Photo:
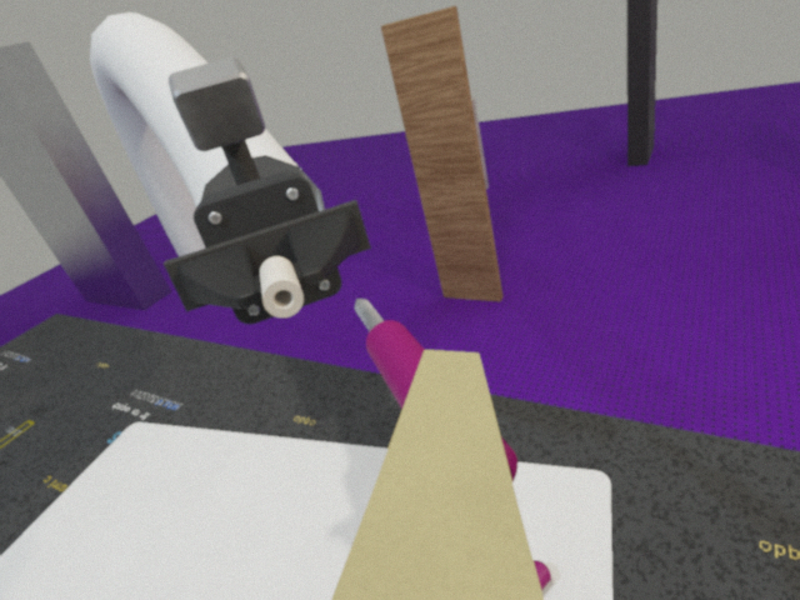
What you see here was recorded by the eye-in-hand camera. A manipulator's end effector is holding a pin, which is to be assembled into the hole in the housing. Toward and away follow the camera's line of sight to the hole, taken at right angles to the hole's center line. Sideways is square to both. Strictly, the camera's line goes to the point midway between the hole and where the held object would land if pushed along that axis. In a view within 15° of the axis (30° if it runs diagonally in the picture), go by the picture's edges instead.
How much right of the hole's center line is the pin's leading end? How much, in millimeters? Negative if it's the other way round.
+22

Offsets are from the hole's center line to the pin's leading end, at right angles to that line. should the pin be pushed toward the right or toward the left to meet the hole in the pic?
toward the left

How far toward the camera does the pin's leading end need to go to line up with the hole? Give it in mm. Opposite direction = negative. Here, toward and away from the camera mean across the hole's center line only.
+11

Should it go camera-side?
Yes.

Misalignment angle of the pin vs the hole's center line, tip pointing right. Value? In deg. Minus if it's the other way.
0

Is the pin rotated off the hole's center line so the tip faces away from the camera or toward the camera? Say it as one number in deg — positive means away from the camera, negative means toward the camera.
+1

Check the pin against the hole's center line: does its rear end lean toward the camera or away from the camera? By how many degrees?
Toward, 1°

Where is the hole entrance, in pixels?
(283, 299)

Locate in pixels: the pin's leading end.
(357, 299)

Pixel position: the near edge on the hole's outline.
(279, 291)

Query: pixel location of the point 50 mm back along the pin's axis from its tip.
(401, 359)

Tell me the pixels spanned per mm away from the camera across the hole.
3.0

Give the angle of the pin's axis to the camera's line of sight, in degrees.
21°

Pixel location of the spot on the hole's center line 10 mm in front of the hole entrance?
(285, 309)

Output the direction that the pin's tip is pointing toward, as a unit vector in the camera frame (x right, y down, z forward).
[-0.30, -0.29, 0.91]

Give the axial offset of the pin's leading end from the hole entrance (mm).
0 mm

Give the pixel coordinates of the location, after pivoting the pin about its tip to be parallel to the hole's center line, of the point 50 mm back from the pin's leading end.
(400, 363)

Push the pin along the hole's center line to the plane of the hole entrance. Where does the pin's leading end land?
(357, 299)
